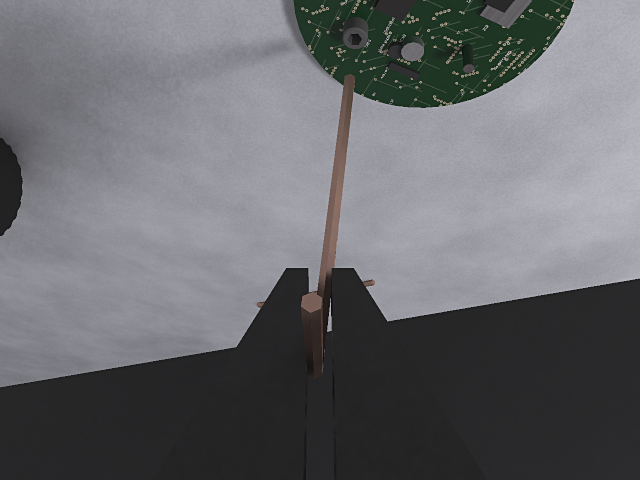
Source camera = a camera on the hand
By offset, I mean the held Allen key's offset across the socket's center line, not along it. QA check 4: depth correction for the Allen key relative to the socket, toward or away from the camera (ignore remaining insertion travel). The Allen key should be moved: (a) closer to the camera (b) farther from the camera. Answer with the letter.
a

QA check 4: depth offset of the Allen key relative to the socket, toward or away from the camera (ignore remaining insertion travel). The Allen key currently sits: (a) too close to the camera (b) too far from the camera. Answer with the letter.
b

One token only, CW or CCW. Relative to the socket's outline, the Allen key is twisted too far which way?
CCW

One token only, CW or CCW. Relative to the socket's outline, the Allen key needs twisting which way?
CW
